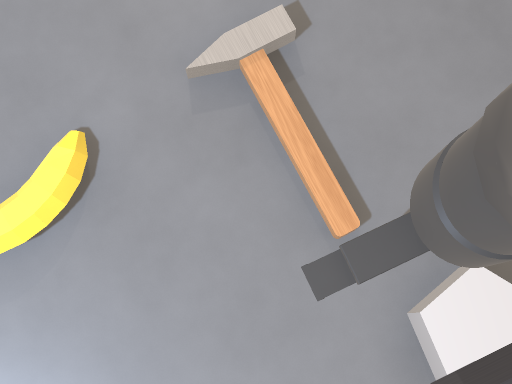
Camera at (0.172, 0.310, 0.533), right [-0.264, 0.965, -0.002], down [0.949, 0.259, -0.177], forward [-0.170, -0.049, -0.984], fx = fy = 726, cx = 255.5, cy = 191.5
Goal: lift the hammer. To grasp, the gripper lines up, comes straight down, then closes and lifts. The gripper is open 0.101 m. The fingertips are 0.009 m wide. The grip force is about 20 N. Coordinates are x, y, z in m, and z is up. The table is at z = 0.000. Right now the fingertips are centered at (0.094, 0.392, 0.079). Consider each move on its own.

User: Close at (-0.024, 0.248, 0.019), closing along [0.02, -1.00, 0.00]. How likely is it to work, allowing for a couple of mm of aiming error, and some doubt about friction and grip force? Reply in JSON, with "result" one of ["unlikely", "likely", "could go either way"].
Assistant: {"result": "likely"}

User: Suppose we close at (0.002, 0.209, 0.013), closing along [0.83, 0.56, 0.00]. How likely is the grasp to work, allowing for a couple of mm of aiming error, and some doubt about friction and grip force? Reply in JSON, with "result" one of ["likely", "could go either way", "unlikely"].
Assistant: {"result": "could go either way"}

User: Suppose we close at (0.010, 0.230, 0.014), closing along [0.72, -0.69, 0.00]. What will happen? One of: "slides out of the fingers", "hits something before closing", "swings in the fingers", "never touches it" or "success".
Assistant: hits something before closing

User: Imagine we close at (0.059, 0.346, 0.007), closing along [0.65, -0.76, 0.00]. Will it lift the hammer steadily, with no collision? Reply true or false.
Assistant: false

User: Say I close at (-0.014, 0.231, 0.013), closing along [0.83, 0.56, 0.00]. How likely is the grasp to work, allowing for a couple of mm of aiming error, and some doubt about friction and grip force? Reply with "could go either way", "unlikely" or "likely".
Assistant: likely

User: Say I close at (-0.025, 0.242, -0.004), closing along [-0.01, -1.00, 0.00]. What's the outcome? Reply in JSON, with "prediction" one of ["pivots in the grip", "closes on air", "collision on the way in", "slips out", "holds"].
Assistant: {"prediction": "collision on the way in"}

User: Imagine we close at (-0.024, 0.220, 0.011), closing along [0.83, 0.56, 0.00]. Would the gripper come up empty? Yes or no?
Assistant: No

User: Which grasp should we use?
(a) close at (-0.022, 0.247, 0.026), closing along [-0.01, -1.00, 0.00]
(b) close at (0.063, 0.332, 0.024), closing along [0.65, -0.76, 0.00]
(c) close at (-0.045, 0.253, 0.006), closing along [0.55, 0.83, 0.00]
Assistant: (c)

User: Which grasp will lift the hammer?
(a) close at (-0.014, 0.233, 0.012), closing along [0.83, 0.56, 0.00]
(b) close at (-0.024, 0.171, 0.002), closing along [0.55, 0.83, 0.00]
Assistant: (a)
